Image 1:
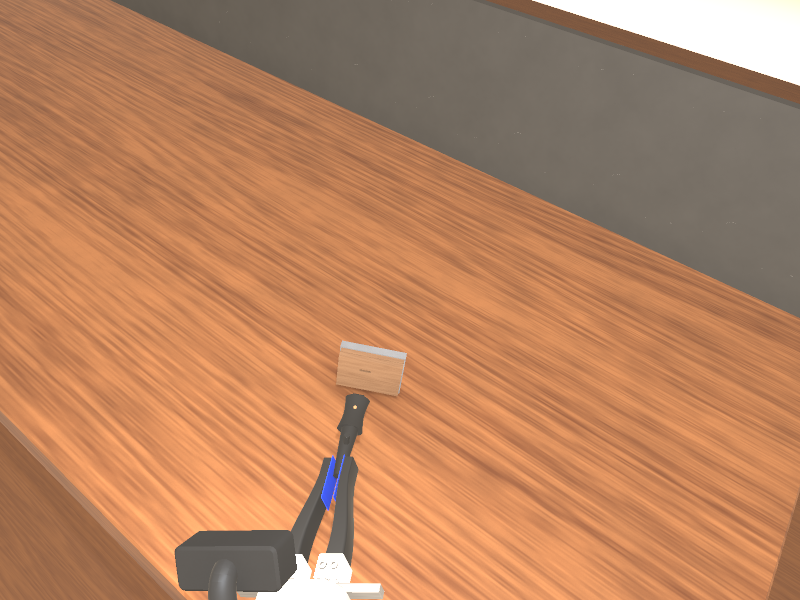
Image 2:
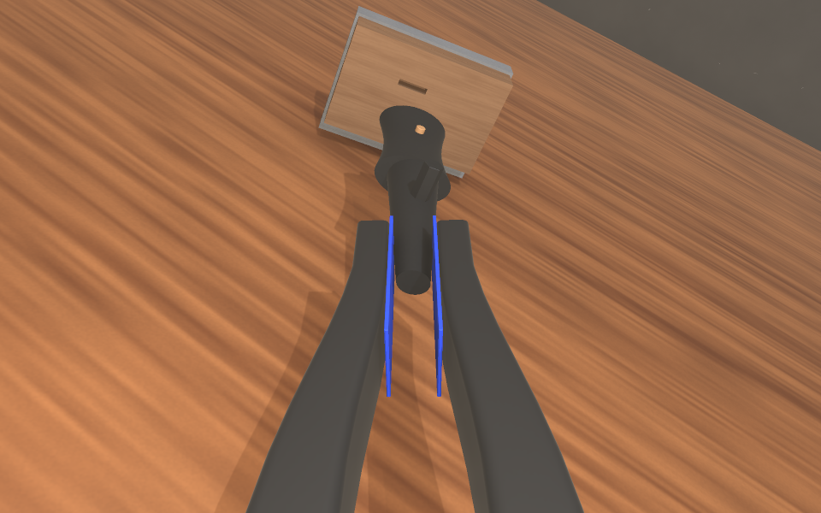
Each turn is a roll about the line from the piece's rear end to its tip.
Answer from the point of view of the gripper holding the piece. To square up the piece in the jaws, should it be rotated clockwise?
no

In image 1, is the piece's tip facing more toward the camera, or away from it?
away

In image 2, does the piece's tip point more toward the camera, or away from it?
away

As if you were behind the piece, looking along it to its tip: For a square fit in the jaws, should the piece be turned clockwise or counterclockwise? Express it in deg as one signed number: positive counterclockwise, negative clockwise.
+22

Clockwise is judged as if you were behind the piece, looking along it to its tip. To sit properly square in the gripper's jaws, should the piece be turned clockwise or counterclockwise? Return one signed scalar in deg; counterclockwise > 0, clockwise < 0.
+22
